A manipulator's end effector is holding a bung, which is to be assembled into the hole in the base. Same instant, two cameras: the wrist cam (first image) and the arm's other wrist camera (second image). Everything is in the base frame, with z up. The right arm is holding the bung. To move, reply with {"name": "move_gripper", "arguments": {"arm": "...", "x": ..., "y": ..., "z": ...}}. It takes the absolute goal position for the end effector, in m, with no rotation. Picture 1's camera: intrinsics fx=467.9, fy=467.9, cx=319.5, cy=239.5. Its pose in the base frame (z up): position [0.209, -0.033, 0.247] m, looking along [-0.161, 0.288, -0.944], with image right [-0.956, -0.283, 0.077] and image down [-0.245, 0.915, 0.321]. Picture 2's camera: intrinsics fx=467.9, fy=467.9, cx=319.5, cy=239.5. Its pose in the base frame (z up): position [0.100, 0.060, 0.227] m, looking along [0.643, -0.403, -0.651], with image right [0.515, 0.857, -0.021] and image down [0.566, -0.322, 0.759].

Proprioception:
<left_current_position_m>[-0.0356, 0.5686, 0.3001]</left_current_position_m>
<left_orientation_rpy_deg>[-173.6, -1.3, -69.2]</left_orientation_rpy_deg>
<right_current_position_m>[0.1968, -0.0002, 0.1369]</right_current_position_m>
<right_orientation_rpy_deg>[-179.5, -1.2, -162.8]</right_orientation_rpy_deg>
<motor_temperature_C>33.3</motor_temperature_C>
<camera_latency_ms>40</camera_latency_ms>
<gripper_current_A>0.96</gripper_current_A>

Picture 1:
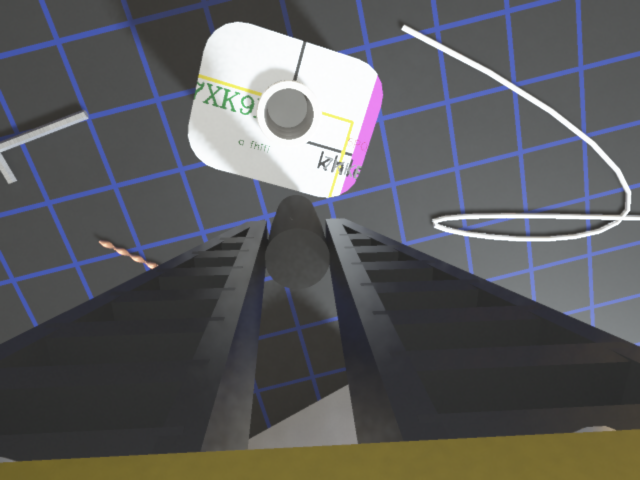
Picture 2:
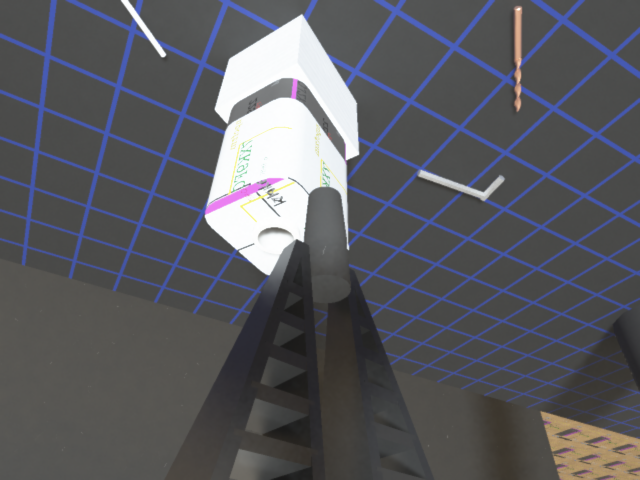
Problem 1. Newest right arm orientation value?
[-179.5, -1.2, -162.8]
